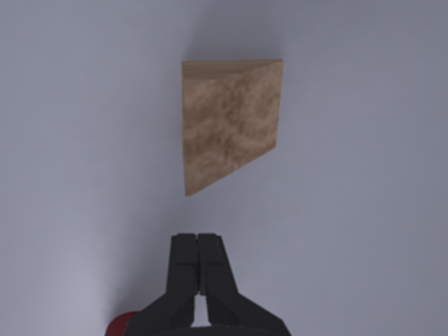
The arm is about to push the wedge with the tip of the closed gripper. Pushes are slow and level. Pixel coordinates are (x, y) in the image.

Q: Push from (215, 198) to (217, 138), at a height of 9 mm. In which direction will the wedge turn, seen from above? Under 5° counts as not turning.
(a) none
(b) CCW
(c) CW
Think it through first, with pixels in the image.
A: In the image, it goes mostly up.
The center of mass is at (219, 116). Projected to the push's height, it's at (218, 111).
The push's line passes through the center of mass.
Pushing up, through the center of mass, slides it with almost no turn.
Answer: a
